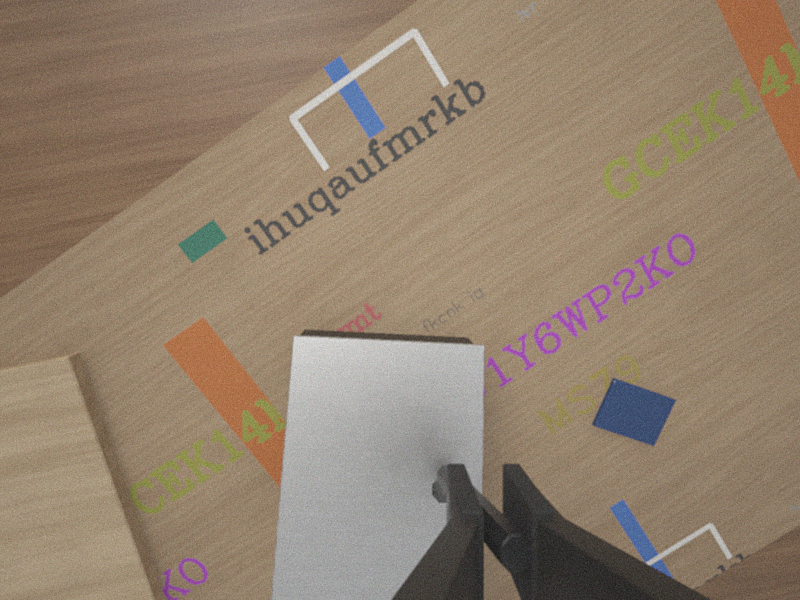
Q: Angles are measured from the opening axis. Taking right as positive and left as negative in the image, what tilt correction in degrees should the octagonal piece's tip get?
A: 4°
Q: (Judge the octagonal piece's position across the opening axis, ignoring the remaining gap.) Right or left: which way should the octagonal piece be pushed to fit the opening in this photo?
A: It should be pushed to the left.
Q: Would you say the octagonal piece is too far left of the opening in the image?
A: No
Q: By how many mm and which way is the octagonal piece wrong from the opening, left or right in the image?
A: 1 mm right
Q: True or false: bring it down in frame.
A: True
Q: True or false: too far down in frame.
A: False
